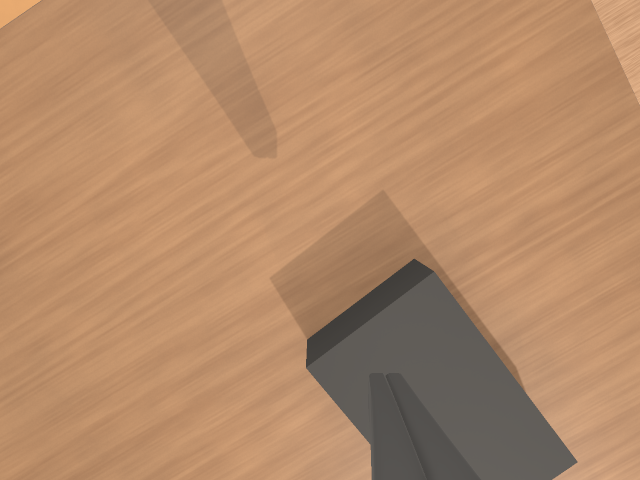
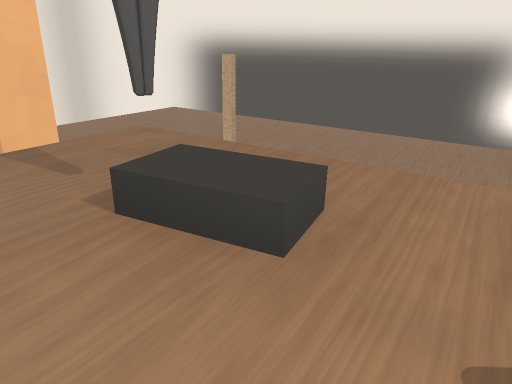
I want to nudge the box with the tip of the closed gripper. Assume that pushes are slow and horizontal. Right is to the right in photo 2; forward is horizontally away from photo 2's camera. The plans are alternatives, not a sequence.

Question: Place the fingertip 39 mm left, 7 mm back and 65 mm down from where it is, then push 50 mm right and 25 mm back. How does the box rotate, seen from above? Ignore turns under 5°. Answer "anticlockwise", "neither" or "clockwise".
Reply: anticlockwise

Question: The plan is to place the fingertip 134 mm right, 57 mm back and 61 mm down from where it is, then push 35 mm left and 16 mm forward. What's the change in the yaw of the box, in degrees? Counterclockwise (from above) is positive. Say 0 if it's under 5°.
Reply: 0

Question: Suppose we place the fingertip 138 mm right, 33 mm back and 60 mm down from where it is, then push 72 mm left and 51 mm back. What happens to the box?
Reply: It slides, and turns clockwise by about 25° (seen from above).

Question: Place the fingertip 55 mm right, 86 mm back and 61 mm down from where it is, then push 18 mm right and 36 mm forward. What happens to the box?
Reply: It slides, and turns counterclockwise by about 15° (seen from above).

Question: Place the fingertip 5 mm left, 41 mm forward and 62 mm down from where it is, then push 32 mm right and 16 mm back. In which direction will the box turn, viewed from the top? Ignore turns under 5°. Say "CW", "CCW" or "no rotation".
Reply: CW

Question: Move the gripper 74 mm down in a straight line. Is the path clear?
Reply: No

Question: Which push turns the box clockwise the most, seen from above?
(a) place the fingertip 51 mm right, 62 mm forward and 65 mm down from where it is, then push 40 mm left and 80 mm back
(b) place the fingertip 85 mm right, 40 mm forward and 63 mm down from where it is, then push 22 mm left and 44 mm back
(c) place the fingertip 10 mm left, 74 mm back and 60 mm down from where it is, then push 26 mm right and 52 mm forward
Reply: (c)

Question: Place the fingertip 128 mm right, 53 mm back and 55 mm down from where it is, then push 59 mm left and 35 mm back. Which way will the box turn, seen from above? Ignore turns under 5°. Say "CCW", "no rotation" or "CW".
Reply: CW

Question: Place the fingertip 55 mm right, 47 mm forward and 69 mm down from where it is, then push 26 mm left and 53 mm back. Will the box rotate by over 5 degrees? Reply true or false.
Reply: true

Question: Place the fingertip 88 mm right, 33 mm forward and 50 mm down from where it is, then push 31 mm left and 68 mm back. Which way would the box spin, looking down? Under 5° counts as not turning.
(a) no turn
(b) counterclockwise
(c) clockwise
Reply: c

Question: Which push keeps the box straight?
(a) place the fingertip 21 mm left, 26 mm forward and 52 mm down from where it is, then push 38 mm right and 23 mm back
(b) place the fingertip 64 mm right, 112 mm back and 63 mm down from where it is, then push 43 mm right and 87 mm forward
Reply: (a)

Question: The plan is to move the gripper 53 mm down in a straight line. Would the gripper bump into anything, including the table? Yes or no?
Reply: Yes

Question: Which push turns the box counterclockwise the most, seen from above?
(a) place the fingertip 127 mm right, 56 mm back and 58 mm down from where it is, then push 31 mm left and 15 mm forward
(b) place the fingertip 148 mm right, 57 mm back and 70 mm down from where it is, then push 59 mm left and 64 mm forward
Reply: (b)
